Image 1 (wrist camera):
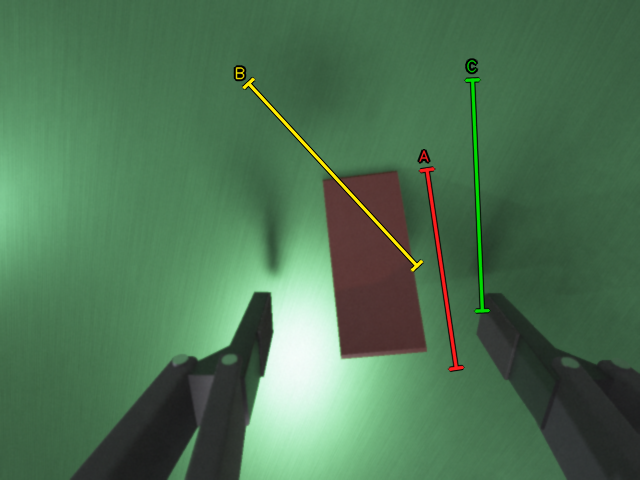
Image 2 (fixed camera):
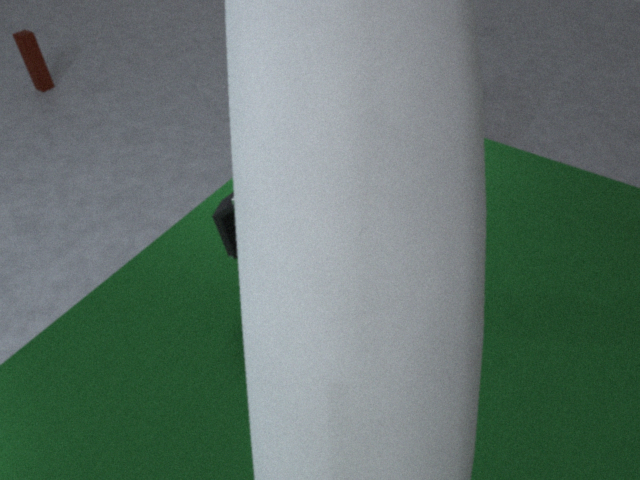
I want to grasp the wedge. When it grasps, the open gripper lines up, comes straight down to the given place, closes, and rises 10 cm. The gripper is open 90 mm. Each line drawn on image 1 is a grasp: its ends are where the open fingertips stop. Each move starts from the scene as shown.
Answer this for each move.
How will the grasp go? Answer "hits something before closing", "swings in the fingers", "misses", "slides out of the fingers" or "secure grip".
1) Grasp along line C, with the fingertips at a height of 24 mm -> misses
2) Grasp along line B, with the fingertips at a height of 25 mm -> hits something before closing
